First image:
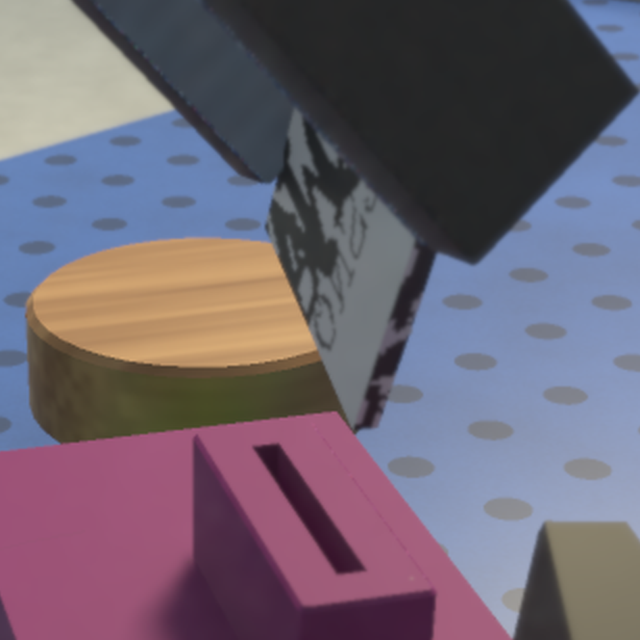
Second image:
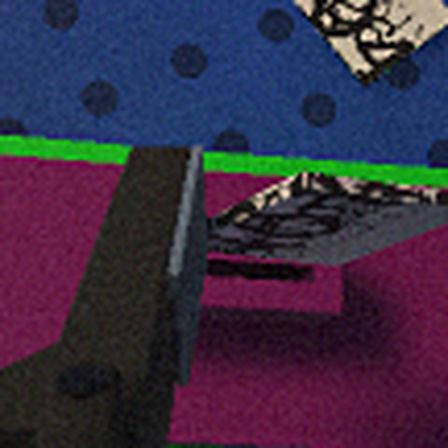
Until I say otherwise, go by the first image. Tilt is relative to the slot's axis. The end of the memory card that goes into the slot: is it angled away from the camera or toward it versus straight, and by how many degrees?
Away from the camera, 18°
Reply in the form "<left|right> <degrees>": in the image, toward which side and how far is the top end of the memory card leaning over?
right 11
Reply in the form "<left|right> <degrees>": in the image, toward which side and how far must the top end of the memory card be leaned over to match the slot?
left 11
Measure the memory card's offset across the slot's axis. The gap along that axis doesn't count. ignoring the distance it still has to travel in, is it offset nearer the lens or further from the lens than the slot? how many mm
nearer the lens, 1.7 mm
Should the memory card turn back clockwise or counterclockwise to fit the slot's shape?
clockwise
